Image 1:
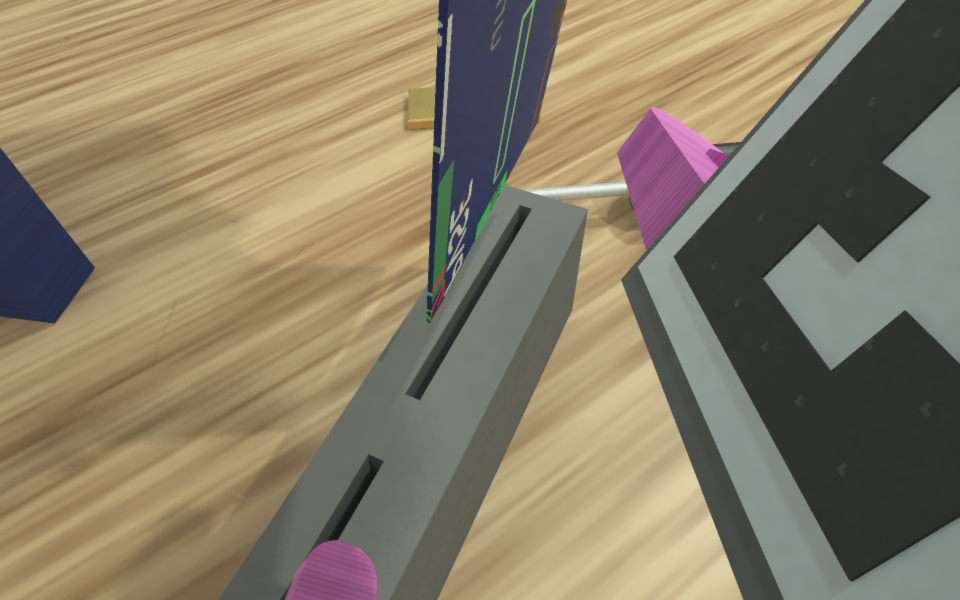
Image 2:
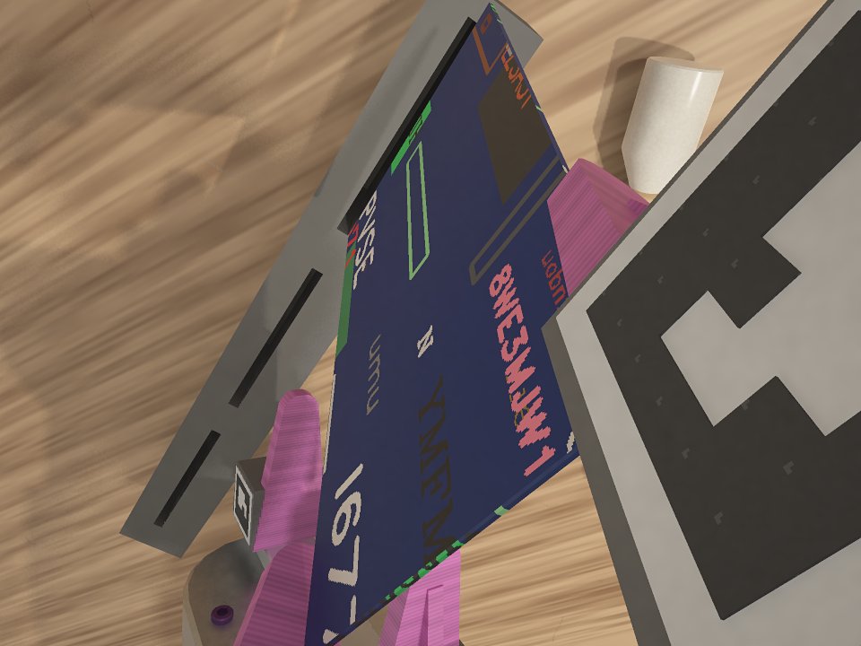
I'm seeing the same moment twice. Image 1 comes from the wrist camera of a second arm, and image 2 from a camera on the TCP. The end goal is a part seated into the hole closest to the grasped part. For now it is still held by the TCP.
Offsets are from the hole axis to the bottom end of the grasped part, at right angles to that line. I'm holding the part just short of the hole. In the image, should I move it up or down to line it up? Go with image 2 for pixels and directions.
down
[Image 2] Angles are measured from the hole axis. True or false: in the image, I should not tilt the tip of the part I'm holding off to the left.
True
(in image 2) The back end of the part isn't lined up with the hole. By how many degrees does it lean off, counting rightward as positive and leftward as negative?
+5°
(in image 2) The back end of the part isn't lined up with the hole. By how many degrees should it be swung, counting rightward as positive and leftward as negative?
-5°
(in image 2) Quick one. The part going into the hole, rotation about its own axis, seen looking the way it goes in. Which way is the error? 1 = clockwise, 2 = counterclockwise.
2
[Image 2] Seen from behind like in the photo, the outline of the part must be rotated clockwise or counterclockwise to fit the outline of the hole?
clockwise
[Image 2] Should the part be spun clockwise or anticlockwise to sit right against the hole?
clockwise
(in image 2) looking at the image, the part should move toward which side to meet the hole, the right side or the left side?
the left side
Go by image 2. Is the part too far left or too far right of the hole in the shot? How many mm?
Right, 3.6 mm
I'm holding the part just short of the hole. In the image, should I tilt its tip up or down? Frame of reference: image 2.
Down
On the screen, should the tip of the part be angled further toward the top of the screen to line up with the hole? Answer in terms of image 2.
No
